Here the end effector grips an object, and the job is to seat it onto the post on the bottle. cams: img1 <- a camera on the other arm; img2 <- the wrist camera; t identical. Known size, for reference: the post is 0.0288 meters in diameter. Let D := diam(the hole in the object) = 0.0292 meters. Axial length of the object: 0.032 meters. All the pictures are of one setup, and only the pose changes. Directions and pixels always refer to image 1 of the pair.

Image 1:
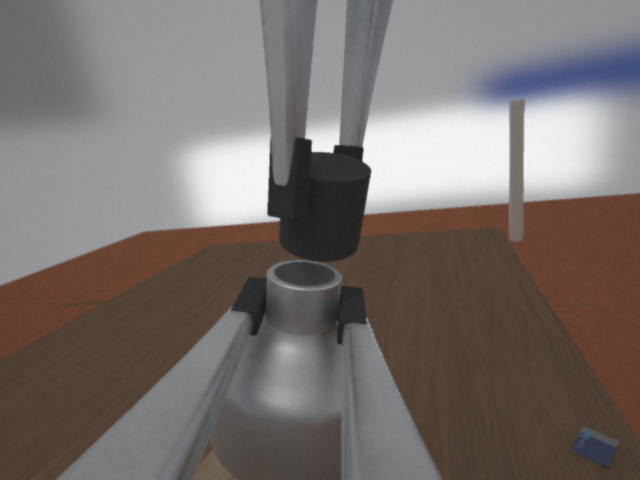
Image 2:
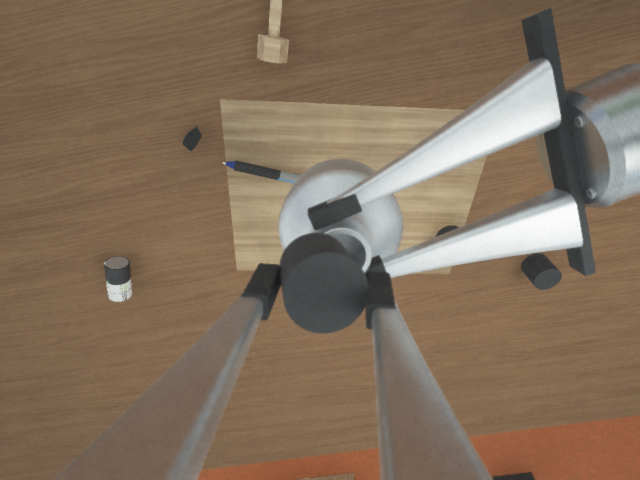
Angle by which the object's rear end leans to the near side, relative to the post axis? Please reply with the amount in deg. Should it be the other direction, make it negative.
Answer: +13

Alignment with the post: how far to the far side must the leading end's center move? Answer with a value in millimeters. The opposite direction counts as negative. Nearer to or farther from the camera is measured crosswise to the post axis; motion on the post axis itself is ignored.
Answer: -11.6
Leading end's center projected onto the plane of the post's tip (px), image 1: x=317, y=263
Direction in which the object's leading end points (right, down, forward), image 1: [-0.10, 0.86, 0.50]

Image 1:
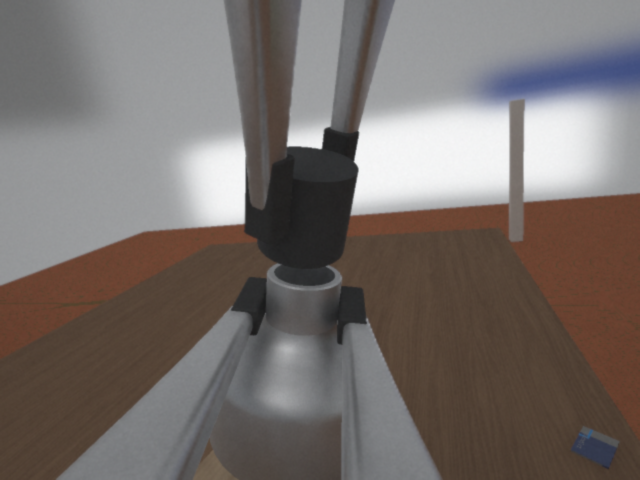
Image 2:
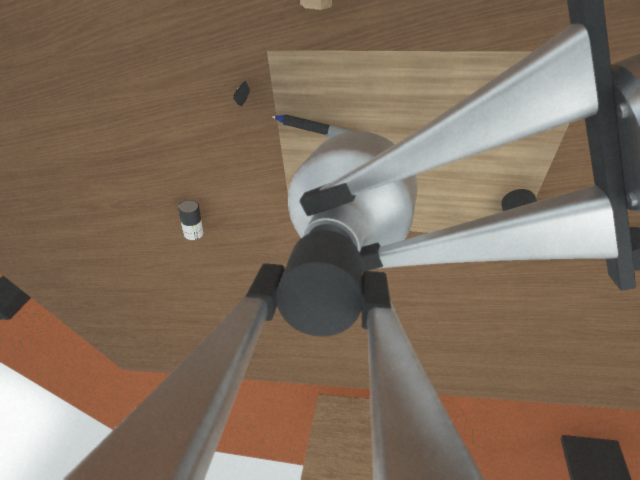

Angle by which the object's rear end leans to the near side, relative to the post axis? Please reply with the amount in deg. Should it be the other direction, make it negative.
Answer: +14

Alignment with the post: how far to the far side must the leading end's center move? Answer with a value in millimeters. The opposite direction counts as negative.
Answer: +0.2
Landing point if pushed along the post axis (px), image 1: x=299, y=272
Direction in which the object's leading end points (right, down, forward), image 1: [-0.12, 0.84, 0.53]

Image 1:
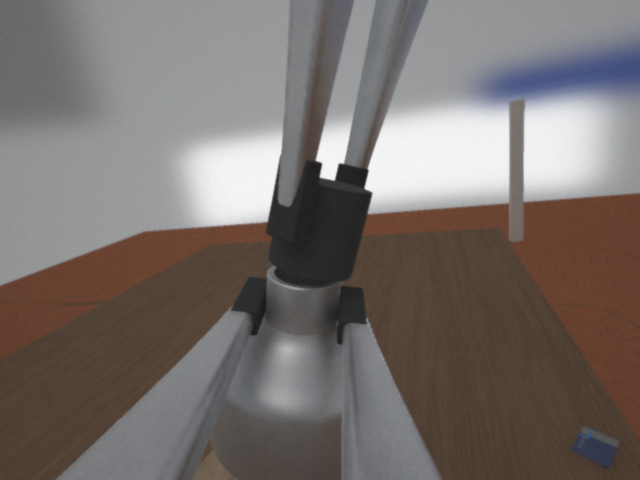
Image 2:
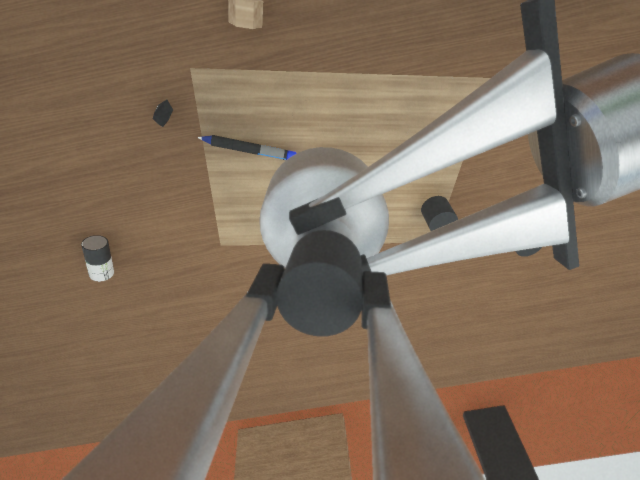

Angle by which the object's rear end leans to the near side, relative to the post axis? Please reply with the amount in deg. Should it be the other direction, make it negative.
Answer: -3

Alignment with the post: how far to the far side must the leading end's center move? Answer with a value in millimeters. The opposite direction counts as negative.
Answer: +0.6
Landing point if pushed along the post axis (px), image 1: x=309, y=274
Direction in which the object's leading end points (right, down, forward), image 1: [-0.21, 0.94, 0.25]

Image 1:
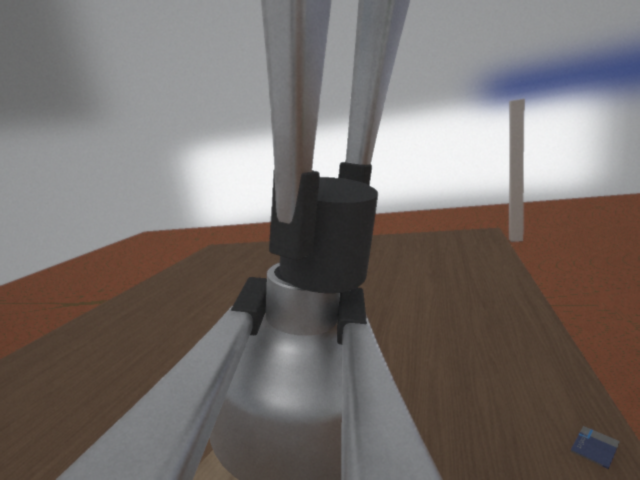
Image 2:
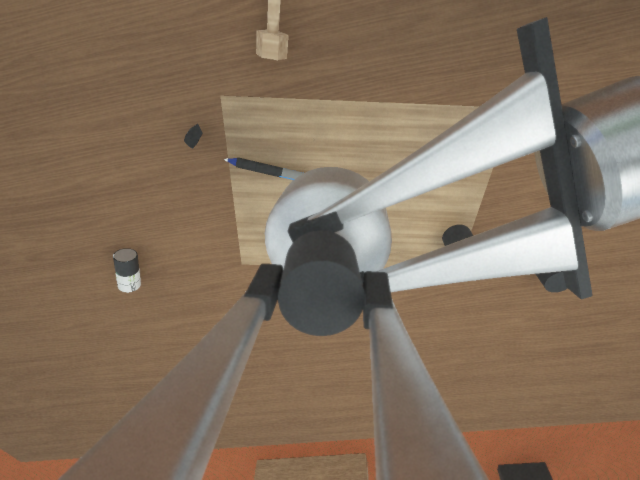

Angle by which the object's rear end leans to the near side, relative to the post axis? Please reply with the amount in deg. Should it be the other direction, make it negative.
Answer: +6

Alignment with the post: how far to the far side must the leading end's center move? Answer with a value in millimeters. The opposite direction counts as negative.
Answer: +3.5
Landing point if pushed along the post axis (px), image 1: x=322, y=278
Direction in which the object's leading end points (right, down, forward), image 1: [-0.08, 0.91, 0.40]

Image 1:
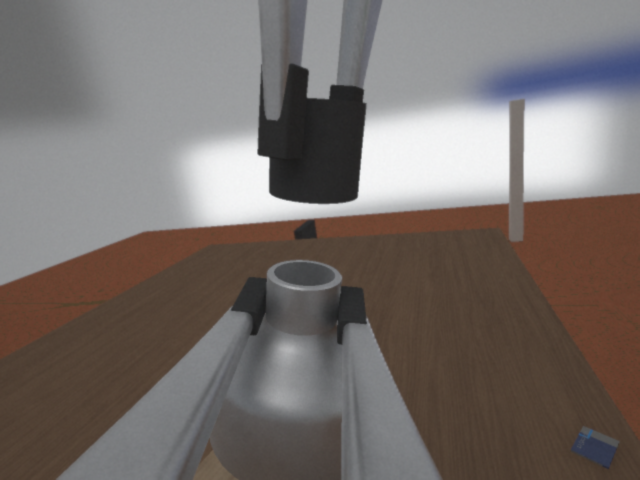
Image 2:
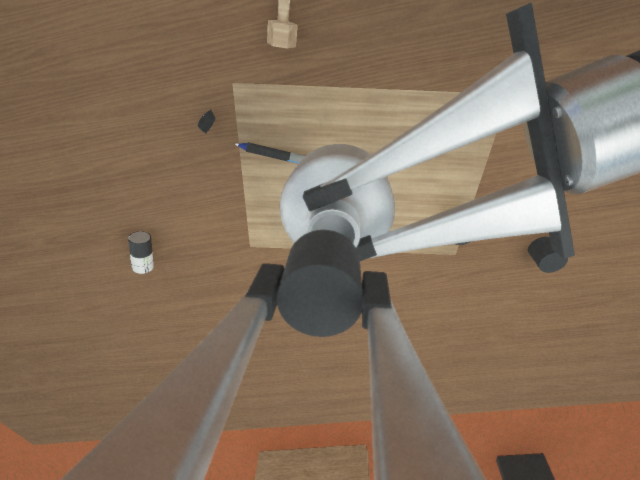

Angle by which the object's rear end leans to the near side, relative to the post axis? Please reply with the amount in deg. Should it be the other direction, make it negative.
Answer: +1

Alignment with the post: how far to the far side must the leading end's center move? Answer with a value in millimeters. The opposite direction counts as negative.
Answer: -1.8
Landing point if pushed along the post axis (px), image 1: x=307, y=271
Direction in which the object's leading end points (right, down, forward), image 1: [-0.06, 0.94, 0.33]
